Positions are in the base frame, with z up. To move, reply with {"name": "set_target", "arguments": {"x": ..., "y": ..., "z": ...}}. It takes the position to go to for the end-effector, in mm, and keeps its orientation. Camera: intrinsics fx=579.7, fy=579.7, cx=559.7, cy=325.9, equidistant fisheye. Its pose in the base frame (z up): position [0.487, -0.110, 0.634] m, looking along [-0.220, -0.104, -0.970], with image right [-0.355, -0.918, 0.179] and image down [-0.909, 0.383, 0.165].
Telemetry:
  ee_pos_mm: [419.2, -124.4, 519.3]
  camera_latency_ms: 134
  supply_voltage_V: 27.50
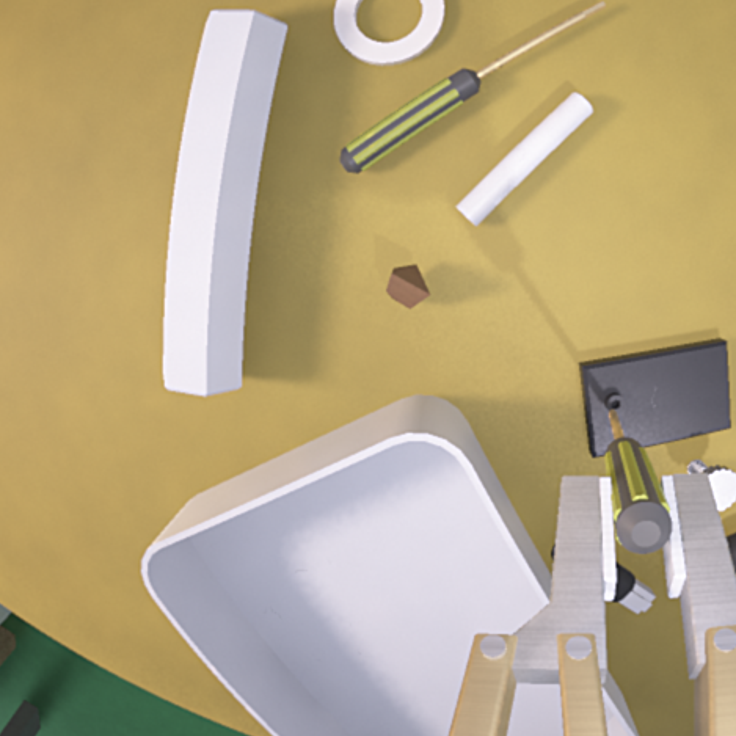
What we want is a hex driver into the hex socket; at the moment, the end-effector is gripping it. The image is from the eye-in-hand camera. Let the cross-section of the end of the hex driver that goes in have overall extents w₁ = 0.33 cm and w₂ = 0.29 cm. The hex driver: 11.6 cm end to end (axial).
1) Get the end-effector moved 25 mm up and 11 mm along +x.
{"name": "set_target", "arguments": {"x": 430.2, "y": -124.4, "z": 544.3}}

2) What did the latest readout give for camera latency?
134 ms
